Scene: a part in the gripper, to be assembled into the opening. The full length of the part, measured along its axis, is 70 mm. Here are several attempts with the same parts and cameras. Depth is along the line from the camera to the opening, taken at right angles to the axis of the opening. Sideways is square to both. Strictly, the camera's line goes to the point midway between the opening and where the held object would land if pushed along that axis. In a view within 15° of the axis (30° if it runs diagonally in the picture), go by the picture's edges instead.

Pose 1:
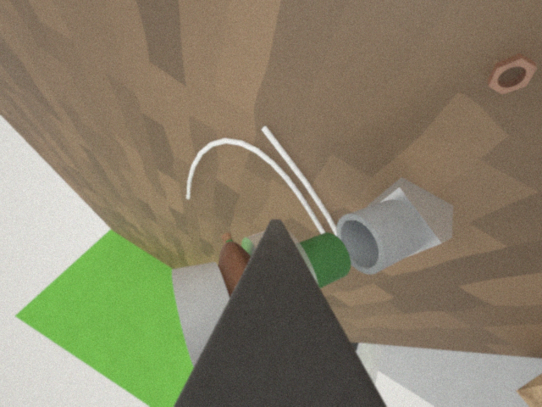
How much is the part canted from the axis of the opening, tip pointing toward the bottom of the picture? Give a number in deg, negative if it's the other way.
0.0
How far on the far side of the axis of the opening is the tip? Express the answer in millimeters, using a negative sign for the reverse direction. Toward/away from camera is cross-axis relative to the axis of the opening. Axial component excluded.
0.0
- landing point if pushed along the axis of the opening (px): (357, 243)

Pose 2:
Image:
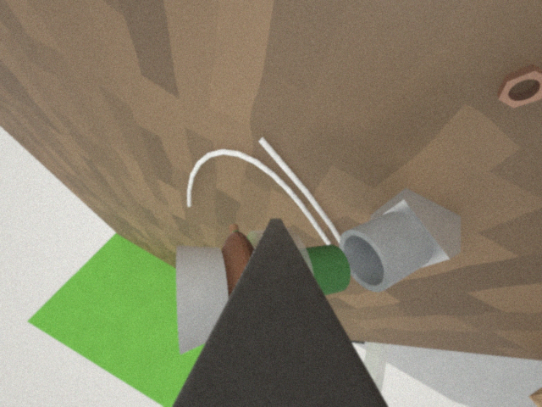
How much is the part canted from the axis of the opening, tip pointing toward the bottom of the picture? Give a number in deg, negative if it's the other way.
12.7
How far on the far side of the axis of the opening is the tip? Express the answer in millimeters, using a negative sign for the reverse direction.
1.9
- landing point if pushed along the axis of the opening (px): (356, 256)

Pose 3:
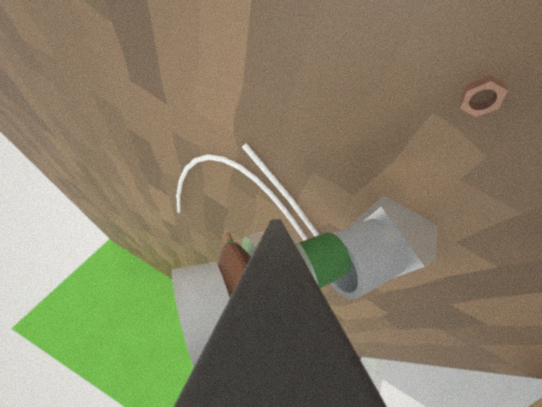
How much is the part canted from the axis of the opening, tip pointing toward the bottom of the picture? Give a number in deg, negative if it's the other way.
0.0
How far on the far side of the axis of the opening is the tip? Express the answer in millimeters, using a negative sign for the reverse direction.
-3.5
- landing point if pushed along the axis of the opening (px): (335, 253)

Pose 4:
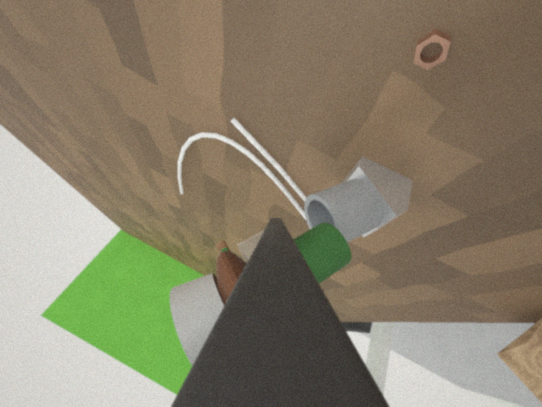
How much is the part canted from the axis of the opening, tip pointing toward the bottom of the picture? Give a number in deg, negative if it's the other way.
-5.5
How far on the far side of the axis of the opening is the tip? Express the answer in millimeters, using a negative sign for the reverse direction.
-14.0
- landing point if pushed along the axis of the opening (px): (344, 237)

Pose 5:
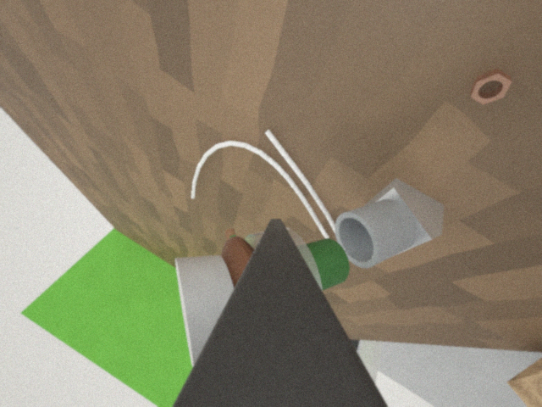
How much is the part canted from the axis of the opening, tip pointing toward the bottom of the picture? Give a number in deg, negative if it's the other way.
4.1
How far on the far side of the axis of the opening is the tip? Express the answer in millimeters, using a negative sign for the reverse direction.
-3.8
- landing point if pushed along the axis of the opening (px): (362, 247)

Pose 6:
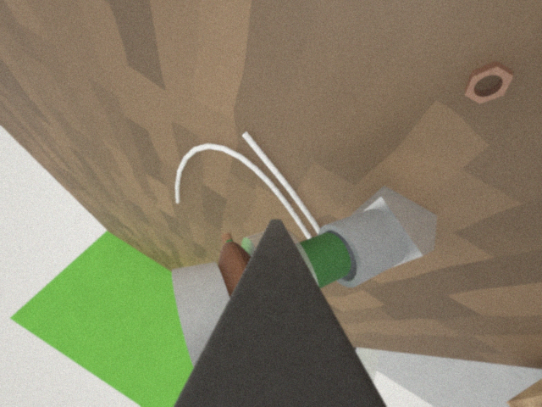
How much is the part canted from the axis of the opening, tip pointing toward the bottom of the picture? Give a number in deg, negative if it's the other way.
0.0
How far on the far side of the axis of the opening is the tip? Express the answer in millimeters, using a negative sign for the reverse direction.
-1.6
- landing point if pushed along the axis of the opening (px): (337, 252)

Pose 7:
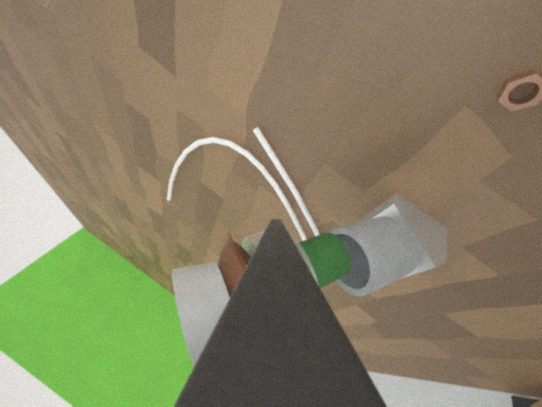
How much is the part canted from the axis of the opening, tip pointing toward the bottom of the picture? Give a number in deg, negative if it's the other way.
-3.8
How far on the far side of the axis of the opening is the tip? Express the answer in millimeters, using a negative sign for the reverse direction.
4.1
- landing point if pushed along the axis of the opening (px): (337, 252)

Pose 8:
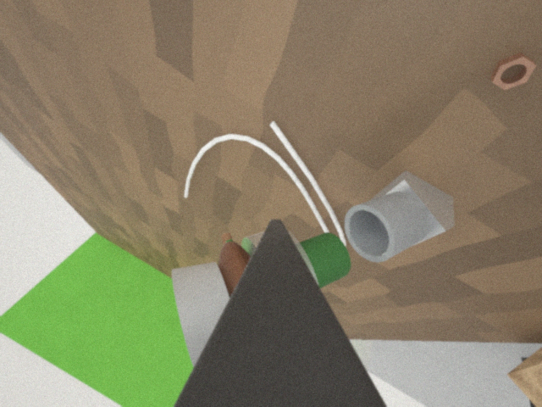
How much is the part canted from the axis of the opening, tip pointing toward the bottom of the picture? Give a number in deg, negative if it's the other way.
1.3
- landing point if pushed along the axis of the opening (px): (368, 238)
